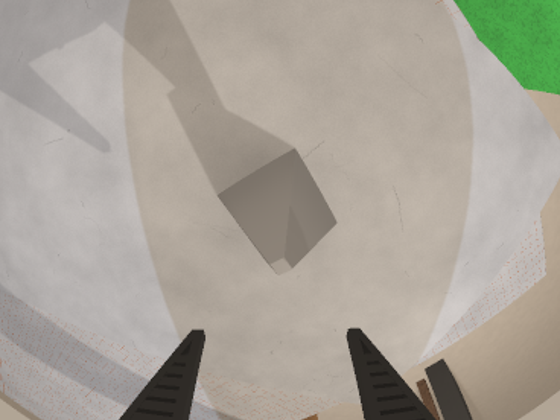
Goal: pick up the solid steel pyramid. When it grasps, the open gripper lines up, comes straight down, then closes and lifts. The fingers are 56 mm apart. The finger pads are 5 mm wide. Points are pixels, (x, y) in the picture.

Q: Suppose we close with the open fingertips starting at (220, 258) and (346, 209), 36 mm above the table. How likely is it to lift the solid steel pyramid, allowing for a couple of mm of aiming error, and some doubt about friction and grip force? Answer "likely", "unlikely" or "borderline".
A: borderline
